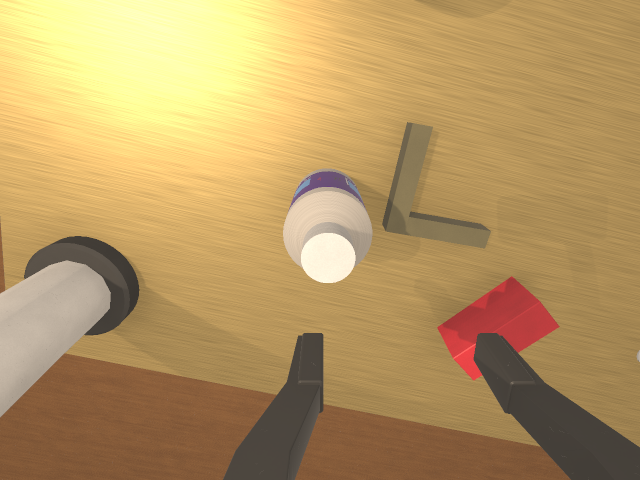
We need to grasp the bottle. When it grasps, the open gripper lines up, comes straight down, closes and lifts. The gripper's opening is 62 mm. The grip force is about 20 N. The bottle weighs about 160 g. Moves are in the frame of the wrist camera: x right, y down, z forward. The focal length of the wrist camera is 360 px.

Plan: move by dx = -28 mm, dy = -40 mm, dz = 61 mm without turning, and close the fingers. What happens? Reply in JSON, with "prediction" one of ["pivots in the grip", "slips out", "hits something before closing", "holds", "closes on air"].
{"prediction": "holds"}

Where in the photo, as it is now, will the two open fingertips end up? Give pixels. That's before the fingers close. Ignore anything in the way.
(273, 246) and (380, 245)

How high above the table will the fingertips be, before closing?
97 mm

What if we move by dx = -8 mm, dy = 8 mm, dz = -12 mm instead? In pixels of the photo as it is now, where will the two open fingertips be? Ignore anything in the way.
(303, 376) and (467, 377)

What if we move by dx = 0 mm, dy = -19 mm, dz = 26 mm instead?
(323, 291) and (451, 291)

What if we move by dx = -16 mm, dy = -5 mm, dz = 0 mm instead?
(283, 333) and (435, 333)

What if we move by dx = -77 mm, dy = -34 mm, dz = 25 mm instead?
(163, 260) and (291, 260)
